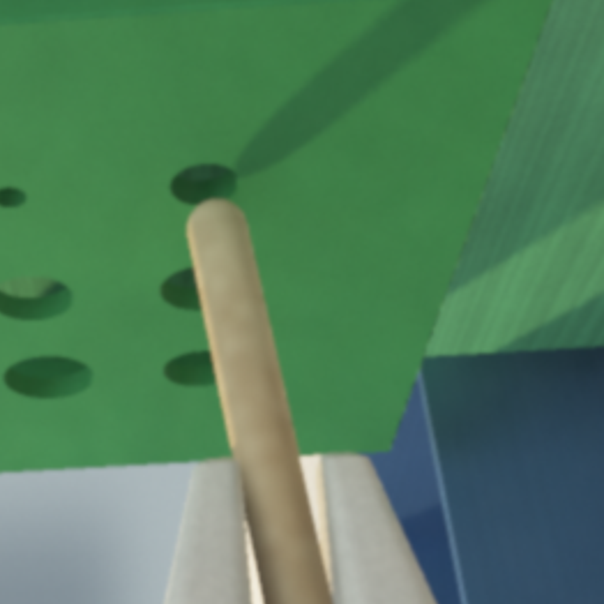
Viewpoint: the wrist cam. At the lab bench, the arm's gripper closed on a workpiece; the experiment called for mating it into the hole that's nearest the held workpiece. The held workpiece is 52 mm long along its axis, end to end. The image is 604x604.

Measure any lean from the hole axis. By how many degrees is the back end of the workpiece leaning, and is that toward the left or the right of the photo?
5.9°, toward the right.

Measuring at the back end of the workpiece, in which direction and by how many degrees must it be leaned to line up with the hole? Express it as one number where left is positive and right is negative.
+5.9°

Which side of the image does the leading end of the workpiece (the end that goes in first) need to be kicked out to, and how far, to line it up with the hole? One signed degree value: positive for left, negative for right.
-5.9°

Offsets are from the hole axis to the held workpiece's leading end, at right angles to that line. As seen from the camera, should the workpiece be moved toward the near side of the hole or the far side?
near

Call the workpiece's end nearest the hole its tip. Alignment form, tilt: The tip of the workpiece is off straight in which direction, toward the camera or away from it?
The tip is off straight by 4.0° toward the camera.

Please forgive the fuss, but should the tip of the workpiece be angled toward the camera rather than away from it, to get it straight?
No
